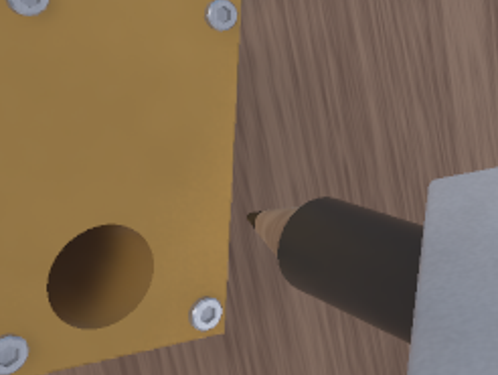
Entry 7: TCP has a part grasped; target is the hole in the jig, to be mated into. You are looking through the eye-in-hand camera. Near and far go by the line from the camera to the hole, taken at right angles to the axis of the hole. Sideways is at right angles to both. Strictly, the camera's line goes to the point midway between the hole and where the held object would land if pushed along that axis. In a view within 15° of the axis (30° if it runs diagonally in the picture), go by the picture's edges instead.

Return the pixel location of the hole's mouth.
(103, 276)
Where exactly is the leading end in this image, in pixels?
(250, 216)
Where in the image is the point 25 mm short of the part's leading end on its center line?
(315, 242)
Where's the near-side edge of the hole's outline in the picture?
(53, 261)
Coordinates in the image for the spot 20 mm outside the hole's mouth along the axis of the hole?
(151, 298)
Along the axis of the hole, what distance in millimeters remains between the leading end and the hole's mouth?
7.9 mm
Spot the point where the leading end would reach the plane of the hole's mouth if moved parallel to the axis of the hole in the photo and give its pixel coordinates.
(230, 211)
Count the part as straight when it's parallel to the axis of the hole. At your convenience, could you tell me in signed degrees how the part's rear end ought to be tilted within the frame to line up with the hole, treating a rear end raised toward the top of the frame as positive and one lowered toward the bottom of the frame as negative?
+4°
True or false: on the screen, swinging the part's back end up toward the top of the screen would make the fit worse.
False
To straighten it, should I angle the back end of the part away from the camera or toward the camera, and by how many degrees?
Away from the camera, 2 degrees
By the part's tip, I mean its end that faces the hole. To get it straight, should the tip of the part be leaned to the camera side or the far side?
Lean it 2° to the camera side.
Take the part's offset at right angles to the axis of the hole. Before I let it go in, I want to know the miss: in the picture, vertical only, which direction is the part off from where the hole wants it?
Up
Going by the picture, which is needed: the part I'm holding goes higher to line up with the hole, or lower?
lower
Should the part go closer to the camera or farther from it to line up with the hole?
Closer
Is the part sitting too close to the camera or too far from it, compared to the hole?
Too far
